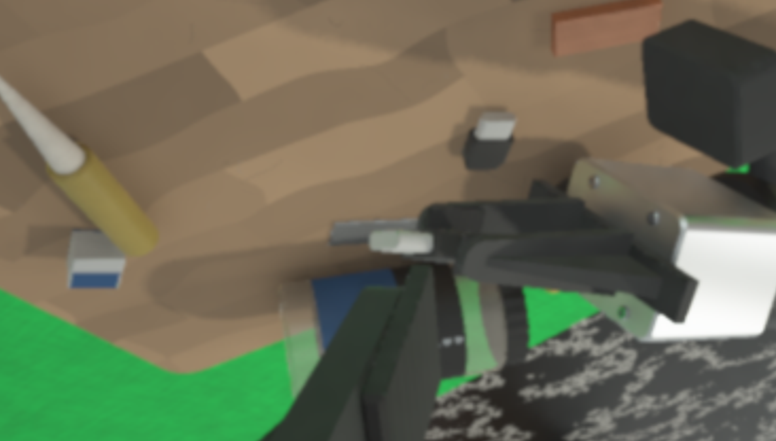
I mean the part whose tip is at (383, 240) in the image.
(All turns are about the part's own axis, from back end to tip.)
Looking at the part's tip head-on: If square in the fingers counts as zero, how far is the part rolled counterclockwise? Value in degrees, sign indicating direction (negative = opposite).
26
